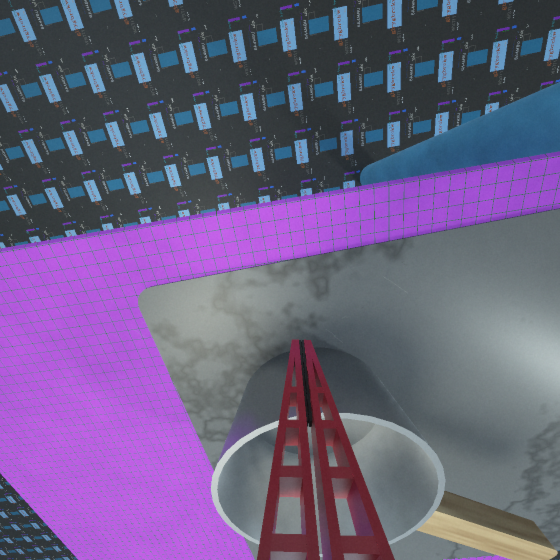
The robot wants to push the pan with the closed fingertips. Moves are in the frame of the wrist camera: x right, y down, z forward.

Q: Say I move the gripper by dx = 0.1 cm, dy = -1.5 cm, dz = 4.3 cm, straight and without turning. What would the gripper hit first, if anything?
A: The table

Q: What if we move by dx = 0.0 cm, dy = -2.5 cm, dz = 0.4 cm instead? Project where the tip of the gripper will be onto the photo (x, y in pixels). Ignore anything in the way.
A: (300, 293)

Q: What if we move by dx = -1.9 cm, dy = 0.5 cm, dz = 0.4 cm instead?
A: (264, 351)
